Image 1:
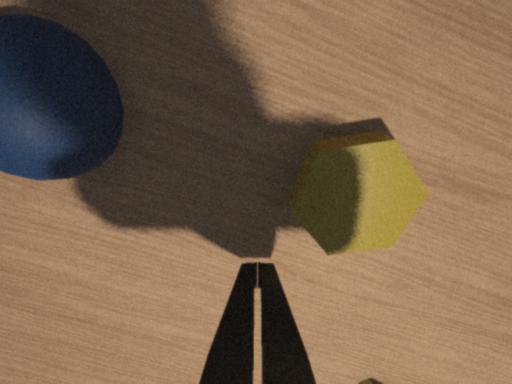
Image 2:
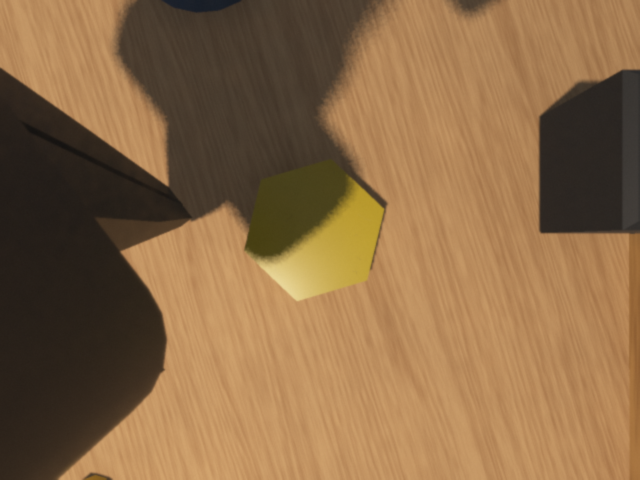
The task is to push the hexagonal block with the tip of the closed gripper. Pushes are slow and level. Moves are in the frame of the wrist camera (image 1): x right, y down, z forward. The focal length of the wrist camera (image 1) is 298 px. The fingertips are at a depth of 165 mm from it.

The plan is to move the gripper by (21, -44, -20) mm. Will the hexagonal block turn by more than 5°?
Yes

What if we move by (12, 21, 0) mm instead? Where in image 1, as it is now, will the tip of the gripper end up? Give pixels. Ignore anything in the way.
(280, 303)
